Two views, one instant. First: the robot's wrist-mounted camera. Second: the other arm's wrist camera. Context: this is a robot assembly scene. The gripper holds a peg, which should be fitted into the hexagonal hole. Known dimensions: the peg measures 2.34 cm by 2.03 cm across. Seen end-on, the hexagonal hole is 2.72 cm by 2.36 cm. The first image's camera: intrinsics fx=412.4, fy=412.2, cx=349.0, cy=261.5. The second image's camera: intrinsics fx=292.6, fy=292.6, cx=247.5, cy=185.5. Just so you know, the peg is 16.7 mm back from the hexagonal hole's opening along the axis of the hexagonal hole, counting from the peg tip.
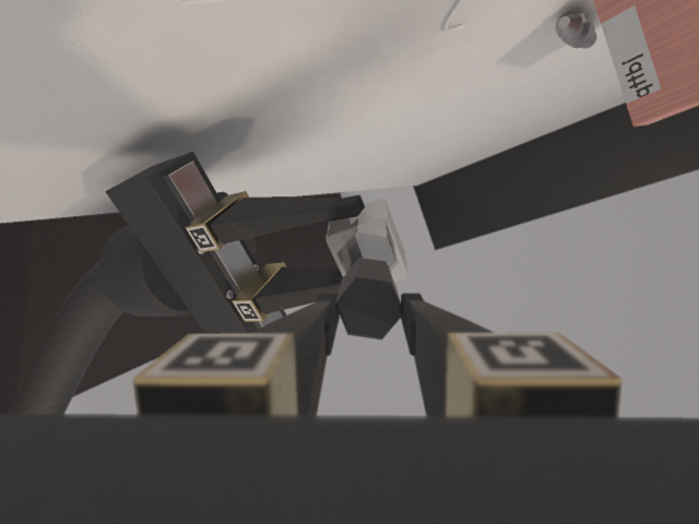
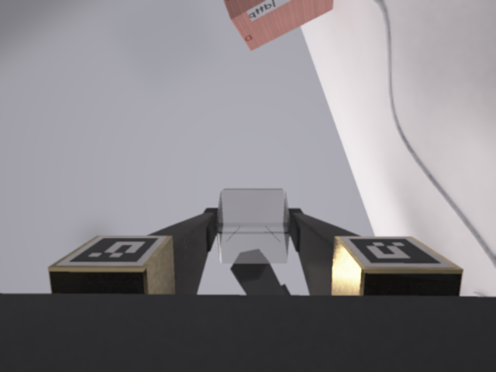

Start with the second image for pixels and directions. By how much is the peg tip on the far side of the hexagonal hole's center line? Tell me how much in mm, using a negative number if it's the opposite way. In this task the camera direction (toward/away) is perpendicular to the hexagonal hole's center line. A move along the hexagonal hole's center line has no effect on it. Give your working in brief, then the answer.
The second image: tip at (248, 264), hexagonal hole at (253, 242)
The first image: tip at (369, 281), hexagonal hole at (367, 258)
Let g be the gap along the axis, d the offset away from the second image's camera, and s the offset to the right in the second image
s ≈ -2.6 mm
In the second image it looks 12.2 mm out along the axis: 0.72 g - 0.7 d - 0.01 s = 12.2
In the first image it looks 0.6 mm across the axis (right is positive): 0.94 d - 0.34 s = 0.6
Solving: g = 16.6 mm, d = -0.3 mm
=> -0.3
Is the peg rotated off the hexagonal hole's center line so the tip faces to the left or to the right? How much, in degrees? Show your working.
Tip at (248, 264)
30 mm back along its center line: (264, 290)
If it were straight, that would be at (248, 297)
The difference has a component of 15.3 px to the right
At about 1.6 px/mm, that's 15.3 / 1.6 = 9.6 mm
Its rear end leans asin(9.6 / 30) = 19° that way, so its tip points to the left
=> 19° left
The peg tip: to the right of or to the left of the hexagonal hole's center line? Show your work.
Tip at (248, 264), hexagonal hole at (253, 242)
Gap along the axis ≈ 16.7 mm
Pushed straight in, it lands at (248, 242)
Its miss has a component of 4.8 px to the left
Scale that way ≈ 1.88 px/mm
Offset = 4.8 / 1.88 = 2.6 mm
=> Left
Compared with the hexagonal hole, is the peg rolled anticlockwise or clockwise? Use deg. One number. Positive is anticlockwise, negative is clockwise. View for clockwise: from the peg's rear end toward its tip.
+1
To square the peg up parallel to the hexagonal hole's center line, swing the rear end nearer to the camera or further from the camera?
Nearer
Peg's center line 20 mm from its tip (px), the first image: (369, 292)
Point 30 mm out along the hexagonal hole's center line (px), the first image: (367, 293)
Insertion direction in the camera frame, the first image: [0.04, -0.49, 0.87]
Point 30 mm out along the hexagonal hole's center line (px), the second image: (253, 279)
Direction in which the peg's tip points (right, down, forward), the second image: [-0.33, -0.72, -0.61]
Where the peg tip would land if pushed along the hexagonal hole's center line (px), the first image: (369, 262)
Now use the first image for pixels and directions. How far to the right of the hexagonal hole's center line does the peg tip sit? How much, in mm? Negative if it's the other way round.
+0.6
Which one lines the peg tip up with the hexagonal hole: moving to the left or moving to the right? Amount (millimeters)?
0.6 mm left
